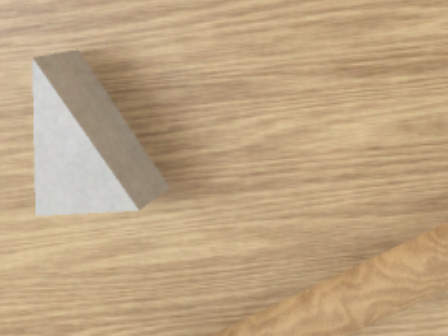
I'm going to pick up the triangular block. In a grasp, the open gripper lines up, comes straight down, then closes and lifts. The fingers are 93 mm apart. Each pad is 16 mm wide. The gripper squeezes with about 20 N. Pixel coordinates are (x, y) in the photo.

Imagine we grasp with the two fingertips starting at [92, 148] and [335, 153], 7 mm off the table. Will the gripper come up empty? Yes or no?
Yes
